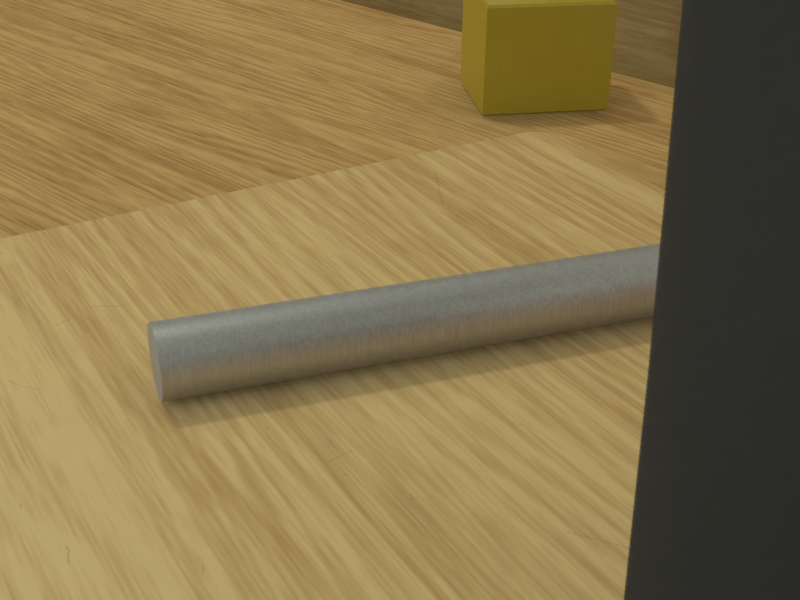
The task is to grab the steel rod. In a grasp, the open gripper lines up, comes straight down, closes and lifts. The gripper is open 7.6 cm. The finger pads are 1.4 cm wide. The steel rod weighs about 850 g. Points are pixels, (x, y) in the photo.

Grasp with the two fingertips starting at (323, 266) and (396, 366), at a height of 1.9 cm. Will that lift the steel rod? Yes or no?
No
